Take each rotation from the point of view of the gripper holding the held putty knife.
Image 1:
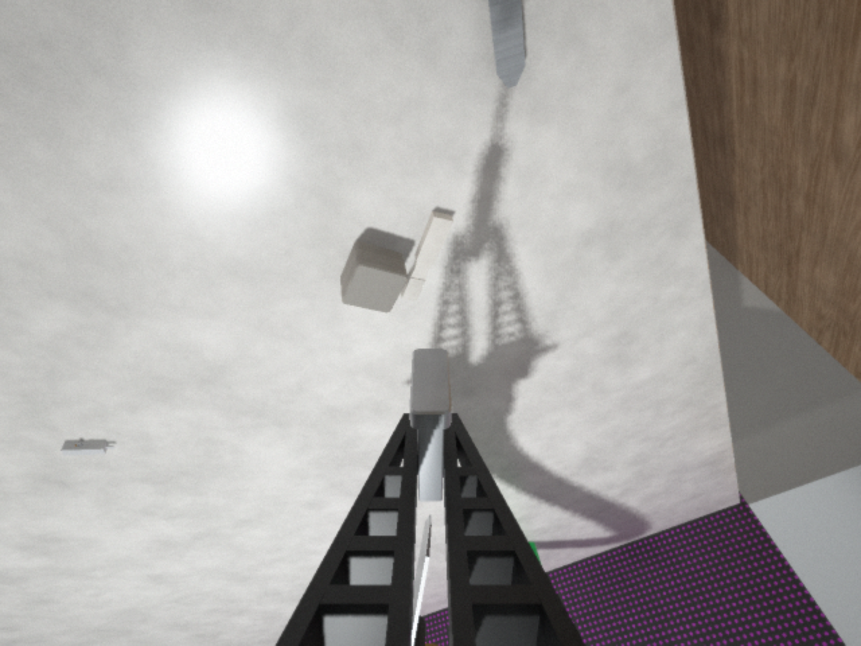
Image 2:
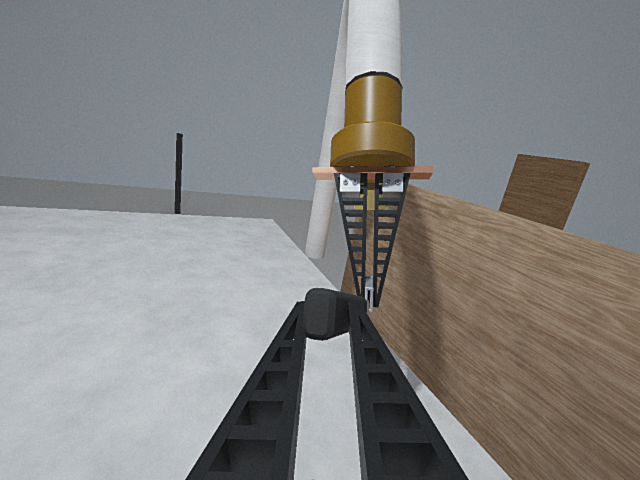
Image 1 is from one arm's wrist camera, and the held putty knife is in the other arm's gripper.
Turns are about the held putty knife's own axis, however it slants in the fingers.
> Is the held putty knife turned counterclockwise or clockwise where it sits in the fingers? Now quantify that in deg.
4° clockwise
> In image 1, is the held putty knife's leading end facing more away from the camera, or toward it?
toward
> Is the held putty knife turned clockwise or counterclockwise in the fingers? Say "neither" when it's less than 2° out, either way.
clockwise
